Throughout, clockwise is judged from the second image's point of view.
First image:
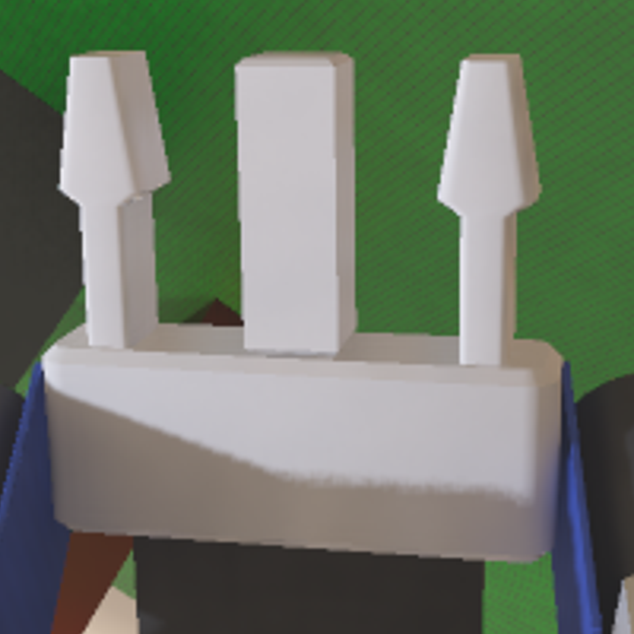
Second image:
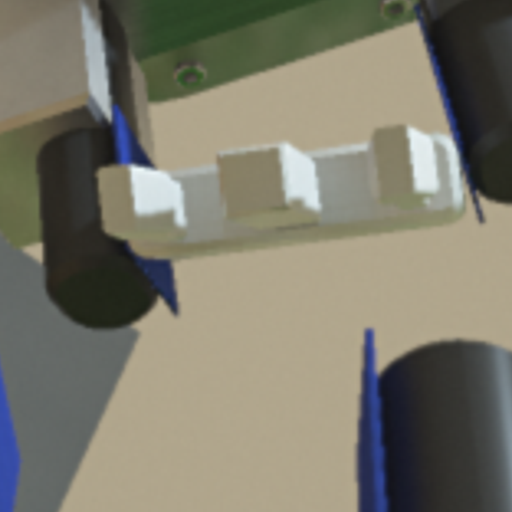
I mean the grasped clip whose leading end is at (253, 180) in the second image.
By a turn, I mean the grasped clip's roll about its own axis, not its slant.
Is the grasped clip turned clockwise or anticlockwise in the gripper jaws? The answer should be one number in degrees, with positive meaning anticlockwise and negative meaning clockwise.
-9.6
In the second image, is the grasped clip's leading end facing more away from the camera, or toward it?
toward
